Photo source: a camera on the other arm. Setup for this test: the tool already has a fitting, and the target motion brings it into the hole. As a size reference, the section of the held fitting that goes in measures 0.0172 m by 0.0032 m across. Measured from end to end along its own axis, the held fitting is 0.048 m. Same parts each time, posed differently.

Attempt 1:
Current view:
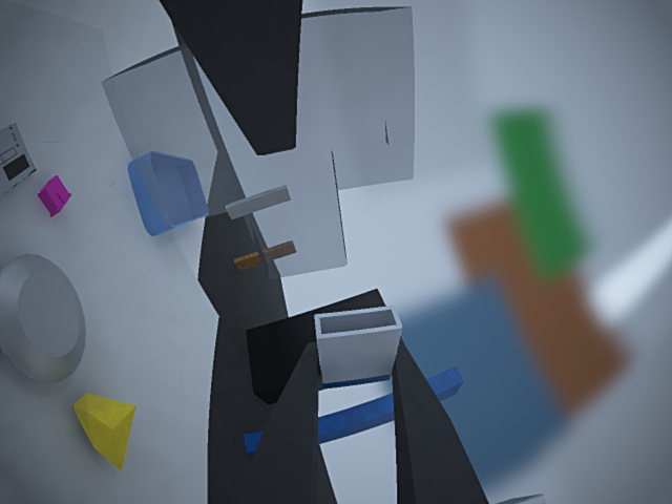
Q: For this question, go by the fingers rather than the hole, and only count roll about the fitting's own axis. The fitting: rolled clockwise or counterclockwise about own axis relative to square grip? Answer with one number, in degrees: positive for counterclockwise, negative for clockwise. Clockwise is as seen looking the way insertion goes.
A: 0

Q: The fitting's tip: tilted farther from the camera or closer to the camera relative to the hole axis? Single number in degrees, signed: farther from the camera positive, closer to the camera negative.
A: 8

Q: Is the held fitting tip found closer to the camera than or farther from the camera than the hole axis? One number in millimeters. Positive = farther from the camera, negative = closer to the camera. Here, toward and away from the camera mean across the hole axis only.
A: 0
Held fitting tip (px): [307, 267]
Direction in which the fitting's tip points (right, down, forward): [0.11, 0.71, 0.70]

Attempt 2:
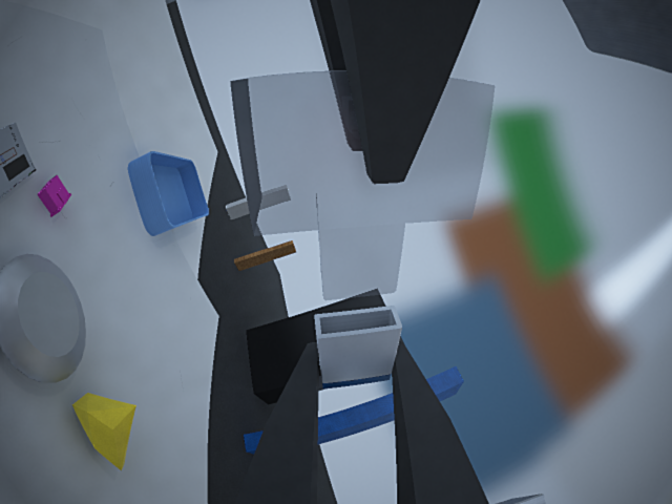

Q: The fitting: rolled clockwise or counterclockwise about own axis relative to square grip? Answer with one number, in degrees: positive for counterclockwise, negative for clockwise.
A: 0

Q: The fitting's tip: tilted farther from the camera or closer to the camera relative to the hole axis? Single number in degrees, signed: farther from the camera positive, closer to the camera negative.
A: 0

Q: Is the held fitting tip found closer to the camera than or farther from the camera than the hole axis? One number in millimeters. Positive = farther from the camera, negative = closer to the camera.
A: 0
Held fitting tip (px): [359, 292]
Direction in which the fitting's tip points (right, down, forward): [0.02, 0.81, 0.59]

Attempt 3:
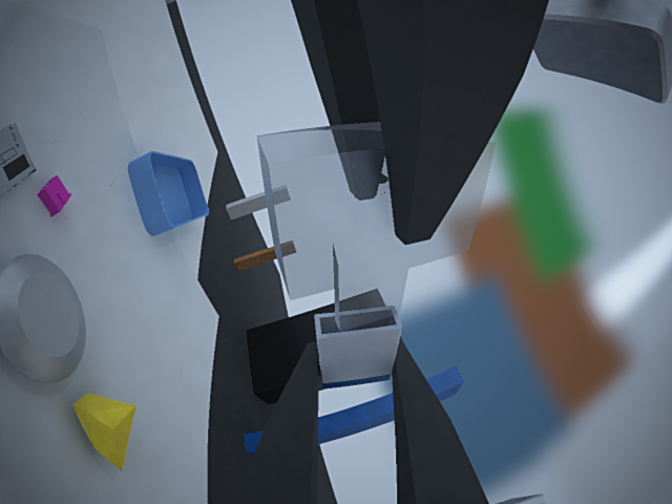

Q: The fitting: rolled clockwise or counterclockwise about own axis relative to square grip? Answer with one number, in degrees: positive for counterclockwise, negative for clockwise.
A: 0

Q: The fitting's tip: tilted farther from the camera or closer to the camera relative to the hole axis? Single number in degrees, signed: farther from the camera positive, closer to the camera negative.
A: 3

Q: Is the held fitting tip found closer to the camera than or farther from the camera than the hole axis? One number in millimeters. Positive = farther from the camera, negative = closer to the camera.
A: 1
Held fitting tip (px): [368, 318]
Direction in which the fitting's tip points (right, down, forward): [0.01, 0.78, 0.62]

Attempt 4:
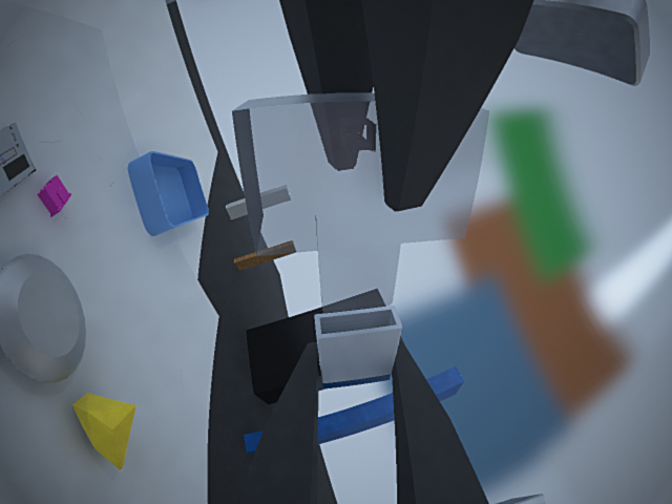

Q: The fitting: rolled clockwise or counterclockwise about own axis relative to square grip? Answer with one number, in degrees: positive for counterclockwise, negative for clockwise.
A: -19

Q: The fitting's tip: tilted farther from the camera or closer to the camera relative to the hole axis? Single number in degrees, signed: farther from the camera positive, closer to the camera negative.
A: 0

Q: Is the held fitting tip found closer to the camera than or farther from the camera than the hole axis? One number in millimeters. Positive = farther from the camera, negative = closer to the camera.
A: 0
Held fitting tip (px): [356, 304]
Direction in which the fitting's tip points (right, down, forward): [0.01, 0.81, 0.59]

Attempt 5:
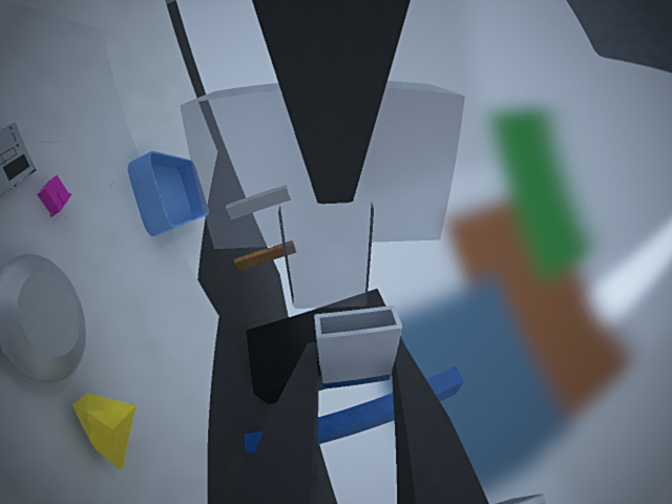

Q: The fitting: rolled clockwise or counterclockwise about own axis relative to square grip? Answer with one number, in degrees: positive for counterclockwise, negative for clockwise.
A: 0

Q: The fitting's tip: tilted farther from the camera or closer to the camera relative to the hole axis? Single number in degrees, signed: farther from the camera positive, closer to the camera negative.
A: 2

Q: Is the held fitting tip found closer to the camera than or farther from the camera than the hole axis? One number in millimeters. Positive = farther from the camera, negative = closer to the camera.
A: -2
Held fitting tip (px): [329, 302]
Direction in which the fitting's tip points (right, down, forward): [0.01, 0.79, 0.61]

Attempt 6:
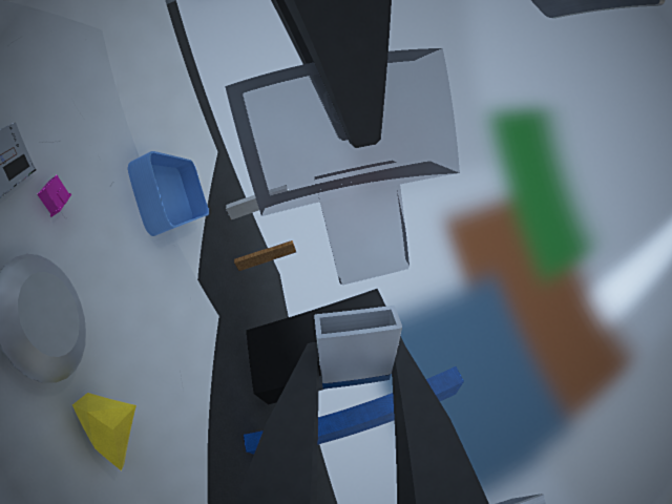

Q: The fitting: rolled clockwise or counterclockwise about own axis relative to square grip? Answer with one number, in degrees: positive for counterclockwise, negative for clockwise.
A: 0

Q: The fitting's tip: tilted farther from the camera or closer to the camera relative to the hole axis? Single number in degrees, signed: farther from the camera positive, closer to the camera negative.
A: -7

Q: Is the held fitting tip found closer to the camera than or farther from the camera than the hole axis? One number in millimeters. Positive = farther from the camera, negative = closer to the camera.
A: 4
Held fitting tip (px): [374, 273]
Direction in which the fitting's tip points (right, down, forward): [0.20, 0.87, 0.45]

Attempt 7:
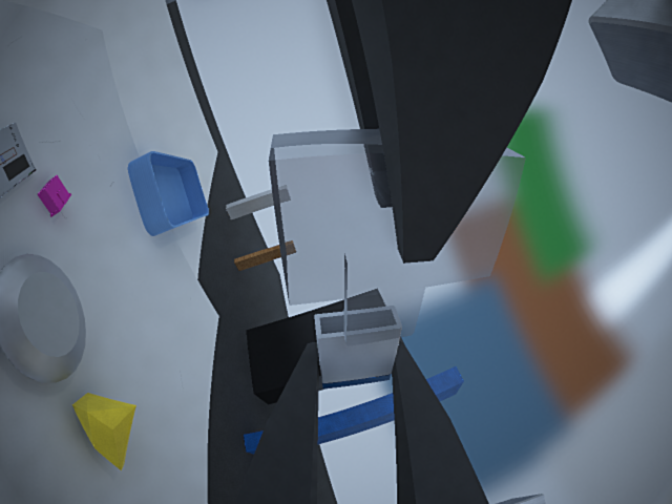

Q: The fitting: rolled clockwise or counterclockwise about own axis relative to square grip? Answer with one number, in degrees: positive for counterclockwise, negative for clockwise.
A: 5

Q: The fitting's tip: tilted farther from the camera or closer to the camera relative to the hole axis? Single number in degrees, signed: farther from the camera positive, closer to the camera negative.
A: 0

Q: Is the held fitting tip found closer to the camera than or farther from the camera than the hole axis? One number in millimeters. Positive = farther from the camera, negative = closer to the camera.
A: -4
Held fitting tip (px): [379, 336]
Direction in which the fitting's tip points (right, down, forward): [0.01, 0.81, 0.59]

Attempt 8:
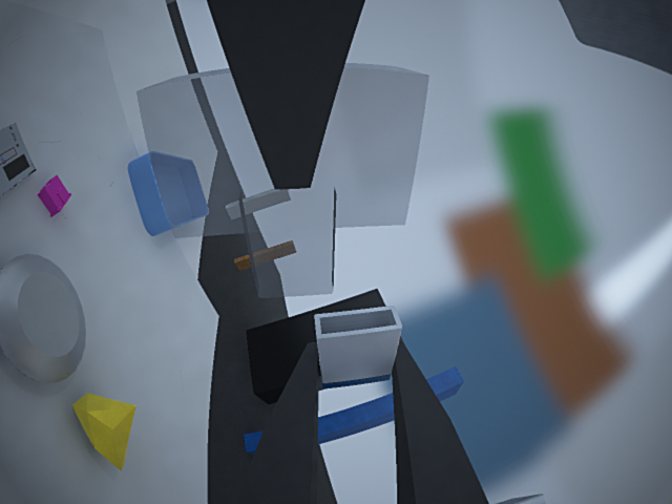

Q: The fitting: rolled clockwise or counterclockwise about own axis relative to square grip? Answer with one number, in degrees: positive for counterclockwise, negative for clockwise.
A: 0

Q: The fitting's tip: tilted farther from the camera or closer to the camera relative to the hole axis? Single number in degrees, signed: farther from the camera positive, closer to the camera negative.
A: 4

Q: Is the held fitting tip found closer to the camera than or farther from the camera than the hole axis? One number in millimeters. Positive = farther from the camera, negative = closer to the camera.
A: 0
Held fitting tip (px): [295, 291]
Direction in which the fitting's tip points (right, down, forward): [-0.03, 0.77, 0.64]
